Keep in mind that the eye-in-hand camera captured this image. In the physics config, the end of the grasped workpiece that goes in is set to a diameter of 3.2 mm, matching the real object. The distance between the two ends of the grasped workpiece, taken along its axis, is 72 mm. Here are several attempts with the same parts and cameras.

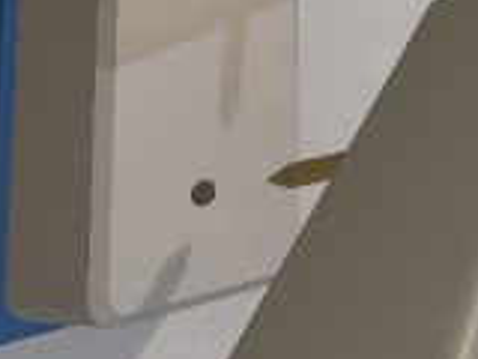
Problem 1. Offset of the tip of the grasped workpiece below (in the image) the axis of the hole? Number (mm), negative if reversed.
-1.5
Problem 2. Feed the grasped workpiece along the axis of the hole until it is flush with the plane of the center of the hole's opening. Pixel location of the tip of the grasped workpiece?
(220, 181)

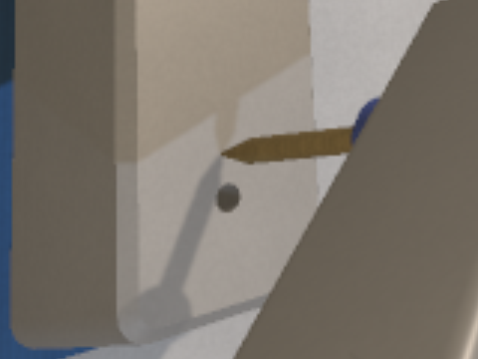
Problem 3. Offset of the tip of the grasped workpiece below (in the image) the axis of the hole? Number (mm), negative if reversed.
-5.5
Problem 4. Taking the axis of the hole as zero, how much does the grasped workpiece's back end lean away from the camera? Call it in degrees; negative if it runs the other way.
3
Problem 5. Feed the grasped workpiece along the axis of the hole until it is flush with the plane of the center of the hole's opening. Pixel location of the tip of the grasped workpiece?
(221, 154)

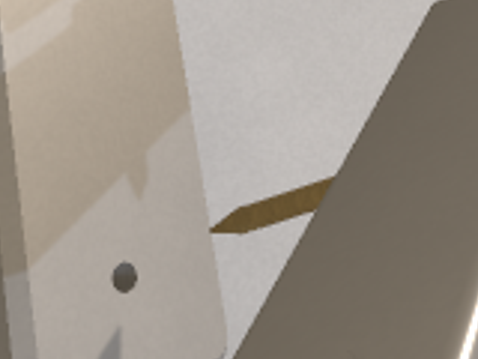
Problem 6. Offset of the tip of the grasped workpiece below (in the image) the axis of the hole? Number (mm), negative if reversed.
-1.8
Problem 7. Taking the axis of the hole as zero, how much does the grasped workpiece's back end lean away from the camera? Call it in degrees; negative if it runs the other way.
-1
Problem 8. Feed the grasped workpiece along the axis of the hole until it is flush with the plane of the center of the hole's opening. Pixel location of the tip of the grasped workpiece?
(142, 255)

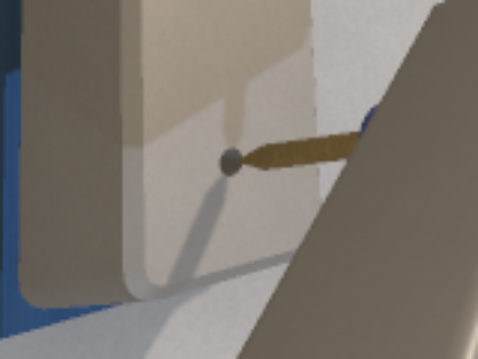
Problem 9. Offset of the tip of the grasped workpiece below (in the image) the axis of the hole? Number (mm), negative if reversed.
0.0
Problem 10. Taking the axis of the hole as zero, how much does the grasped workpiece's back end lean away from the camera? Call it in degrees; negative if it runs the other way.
0
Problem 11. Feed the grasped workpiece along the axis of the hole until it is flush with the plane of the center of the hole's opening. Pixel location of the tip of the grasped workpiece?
(231, 161)

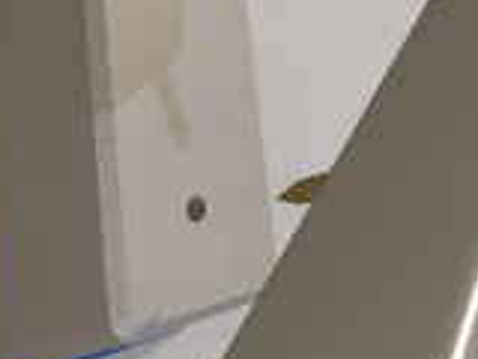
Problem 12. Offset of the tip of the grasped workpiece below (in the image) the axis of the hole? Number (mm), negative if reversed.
1.4
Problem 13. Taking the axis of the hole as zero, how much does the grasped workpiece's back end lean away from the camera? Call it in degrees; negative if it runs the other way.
-15
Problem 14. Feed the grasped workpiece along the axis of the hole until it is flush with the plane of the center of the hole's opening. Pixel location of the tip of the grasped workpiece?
(187, 222)

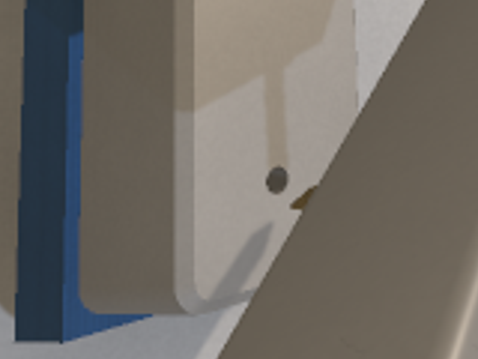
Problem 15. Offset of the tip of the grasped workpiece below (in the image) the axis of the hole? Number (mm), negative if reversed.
3.6
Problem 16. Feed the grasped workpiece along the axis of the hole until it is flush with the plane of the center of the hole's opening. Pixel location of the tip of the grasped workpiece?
(278, 207)

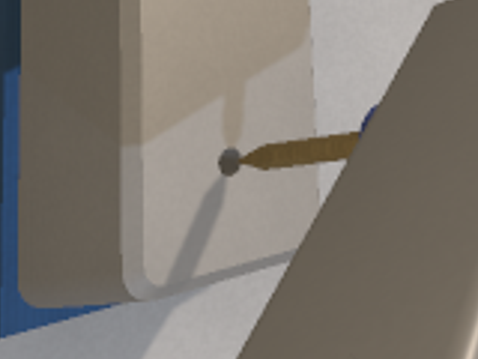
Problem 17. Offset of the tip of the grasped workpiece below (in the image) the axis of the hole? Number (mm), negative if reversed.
0.0
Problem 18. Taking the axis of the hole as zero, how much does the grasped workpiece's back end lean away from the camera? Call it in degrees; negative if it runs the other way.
0
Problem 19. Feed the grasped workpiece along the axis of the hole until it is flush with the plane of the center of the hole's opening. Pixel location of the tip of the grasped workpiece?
(230, 162)

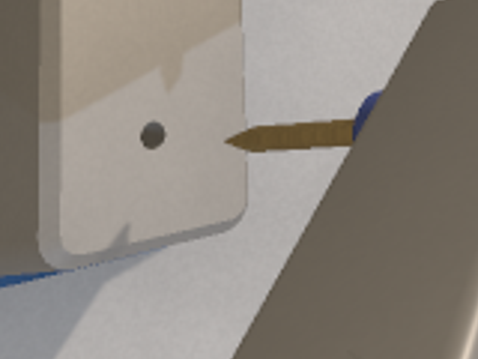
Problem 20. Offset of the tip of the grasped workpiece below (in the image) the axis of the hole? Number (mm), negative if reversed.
2.2
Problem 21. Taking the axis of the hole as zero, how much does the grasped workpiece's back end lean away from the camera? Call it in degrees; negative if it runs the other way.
2
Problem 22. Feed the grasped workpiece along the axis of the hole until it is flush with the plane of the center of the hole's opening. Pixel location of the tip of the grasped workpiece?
(163, 150)
